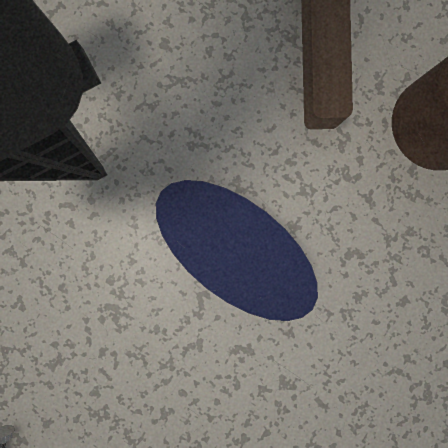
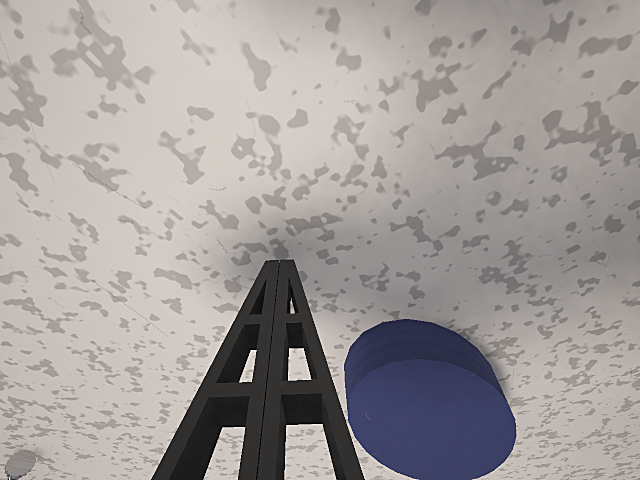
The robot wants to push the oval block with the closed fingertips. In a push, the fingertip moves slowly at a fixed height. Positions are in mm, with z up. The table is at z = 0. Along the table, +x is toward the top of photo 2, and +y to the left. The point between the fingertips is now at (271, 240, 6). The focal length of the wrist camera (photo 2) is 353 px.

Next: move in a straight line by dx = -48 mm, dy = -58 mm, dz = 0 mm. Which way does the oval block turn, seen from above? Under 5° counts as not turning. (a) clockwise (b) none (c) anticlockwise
a

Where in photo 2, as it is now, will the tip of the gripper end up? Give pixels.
(443, 359)
